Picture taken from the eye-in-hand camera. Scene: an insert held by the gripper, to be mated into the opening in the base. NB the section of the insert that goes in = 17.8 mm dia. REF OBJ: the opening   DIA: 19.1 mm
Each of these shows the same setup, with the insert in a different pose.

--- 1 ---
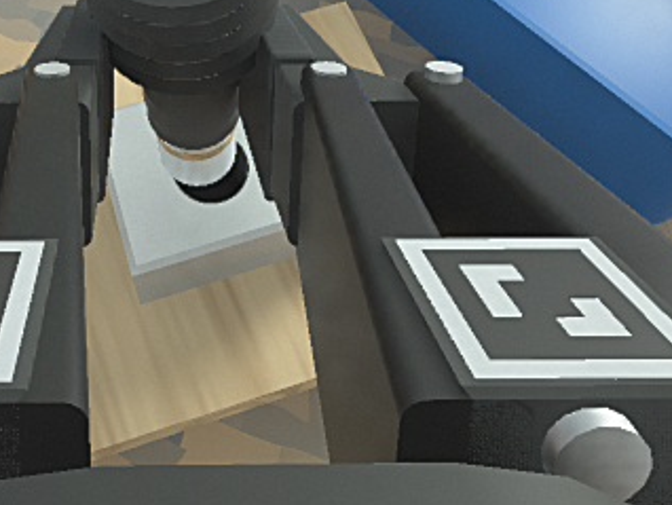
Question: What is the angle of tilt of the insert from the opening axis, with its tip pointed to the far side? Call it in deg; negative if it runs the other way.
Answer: -1
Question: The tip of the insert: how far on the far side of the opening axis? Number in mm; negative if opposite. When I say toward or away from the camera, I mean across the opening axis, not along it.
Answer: -3.6

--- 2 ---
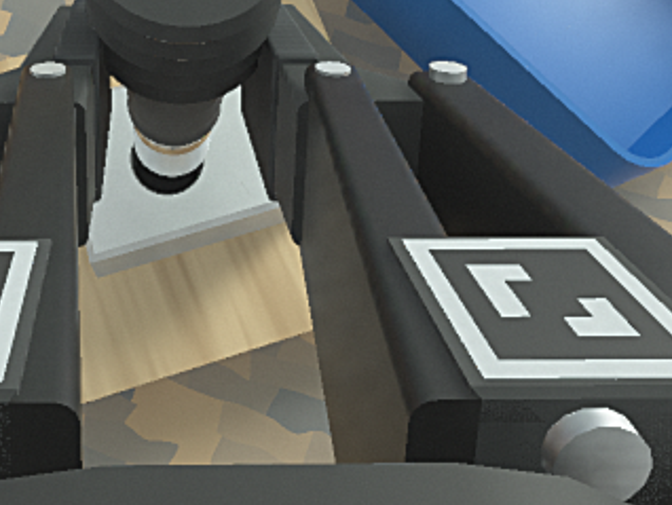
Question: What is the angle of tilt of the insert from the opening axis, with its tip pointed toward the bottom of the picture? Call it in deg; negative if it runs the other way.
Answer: 5
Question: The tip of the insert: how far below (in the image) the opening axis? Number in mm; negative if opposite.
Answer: 2.9

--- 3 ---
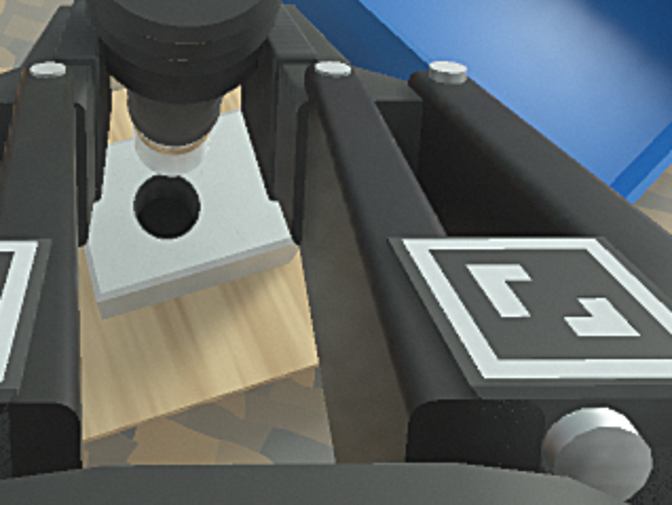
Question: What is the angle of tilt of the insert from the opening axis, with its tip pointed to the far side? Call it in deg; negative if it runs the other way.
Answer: 0
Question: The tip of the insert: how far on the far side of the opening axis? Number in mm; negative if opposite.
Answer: 0.0

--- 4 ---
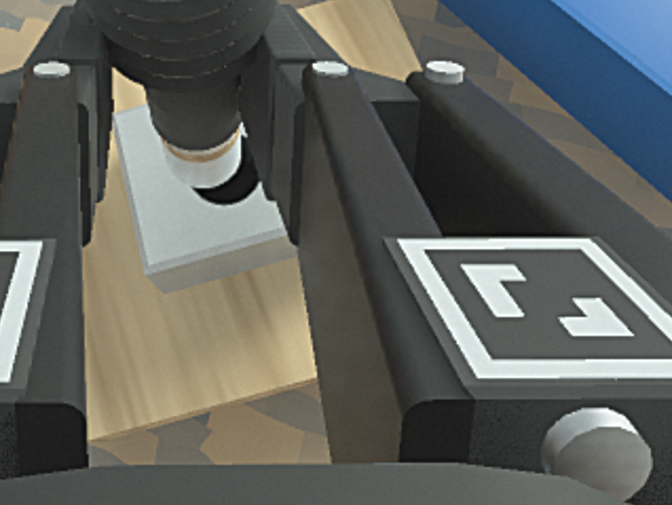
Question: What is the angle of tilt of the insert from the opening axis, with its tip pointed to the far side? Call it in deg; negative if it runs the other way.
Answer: -5
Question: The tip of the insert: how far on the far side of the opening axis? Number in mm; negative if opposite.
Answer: -2.2

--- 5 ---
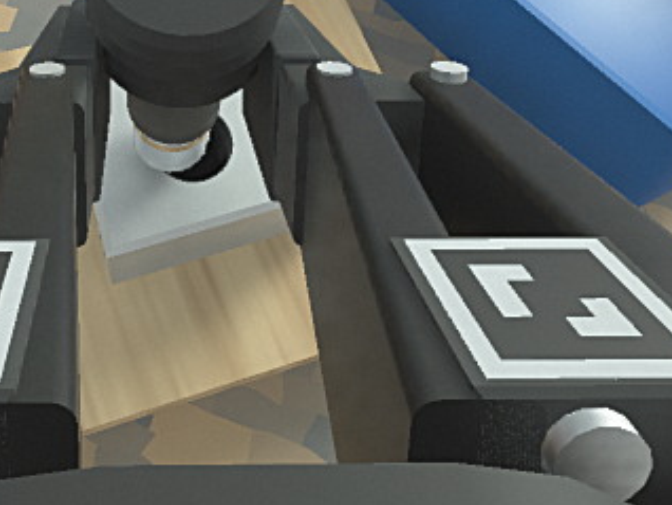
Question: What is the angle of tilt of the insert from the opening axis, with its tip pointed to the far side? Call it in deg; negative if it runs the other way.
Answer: 2
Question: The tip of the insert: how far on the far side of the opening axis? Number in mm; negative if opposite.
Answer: -0.6

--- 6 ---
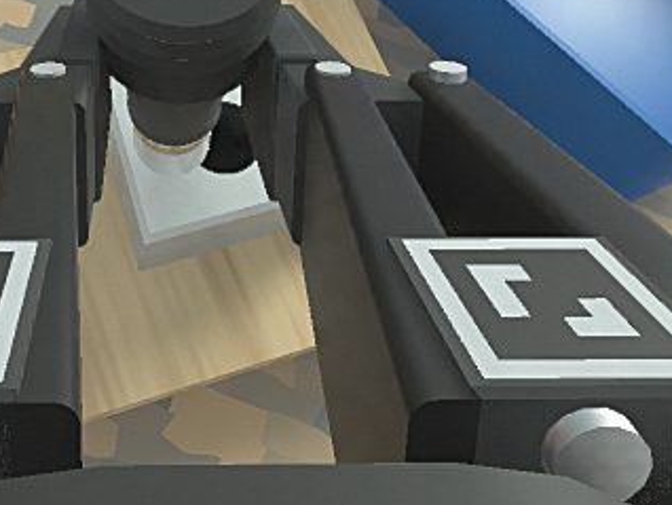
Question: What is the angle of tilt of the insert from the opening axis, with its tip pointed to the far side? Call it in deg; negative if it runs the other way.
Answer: 1
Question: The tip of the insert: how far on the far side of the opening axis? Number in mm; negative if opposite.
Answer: -10.2

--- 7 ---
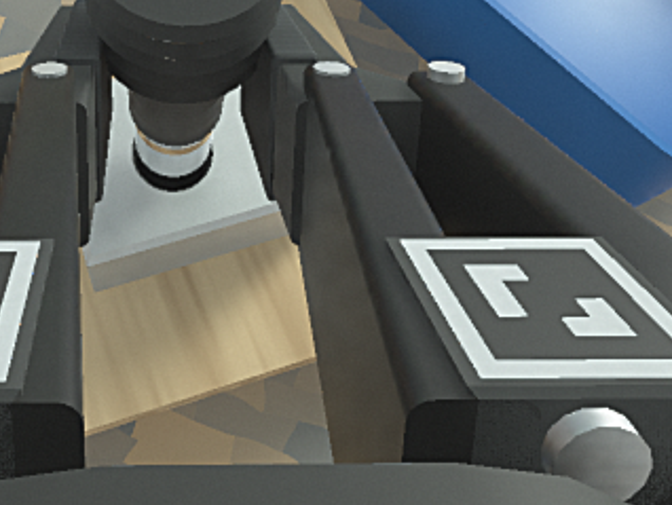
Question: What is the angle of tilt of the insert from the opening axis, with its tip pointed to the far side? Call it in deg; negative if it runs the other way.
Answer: 0
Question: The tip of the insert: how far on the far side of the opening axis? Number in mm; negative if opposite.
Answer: 0.1
